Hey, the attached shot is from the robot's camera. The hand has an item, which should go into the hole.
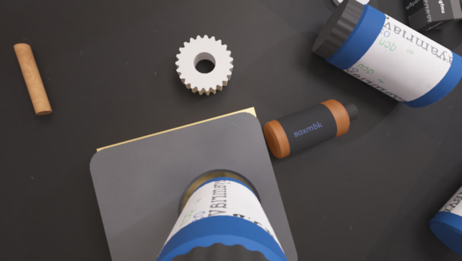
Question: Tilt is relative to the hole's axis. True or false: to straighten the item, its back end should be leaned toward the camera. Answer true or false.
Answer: true
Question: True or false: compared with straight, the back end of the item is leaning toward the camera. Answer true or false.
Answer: false
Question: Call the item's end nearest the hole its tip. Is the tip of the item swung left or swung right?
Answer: It's swung right.
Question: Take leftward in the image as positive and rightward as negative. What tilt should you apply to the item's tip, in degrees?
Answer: 3°
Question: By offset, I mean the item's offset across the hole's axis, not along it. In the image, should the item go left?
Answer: Yes
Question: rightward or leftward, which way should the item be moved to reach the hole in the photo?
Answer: leftward
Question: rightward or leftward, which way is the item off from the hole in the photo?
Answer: rightward
